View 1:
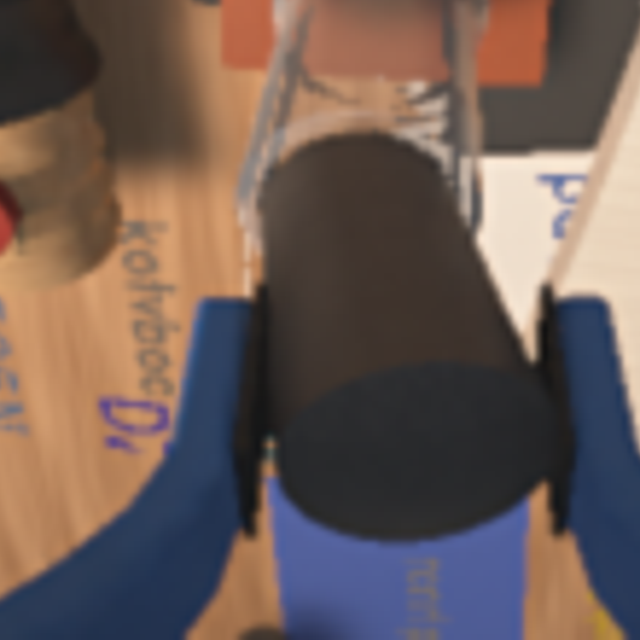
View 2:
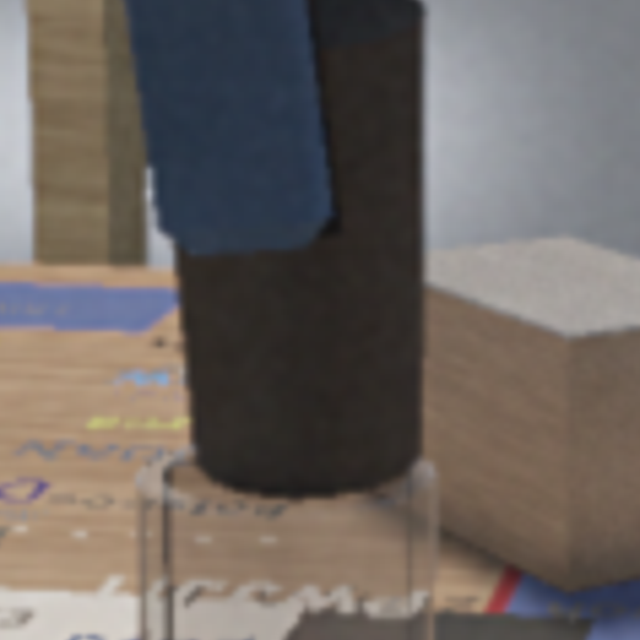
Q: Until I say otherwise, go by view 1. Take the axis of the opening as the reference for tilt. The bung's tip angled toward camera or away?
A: away

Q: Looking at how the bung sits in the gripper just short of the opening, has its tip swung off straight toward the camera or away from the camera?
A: Its tip has swung 1.7° away from the camera.

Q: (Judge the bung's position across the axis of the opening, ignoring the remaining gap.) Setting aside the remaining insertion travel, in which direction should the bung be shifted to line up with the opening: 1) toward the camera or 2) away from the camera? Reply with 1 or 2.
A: 2

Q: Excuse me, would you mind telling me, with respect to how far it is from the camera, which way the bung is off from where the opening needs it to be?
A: Too near the camera

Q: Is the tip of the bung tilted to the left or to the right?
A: The tip is tilted to the left.

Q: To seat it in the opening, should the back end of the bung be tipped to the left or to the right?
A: left

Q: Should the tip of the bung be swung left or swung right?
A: It should be swung right.
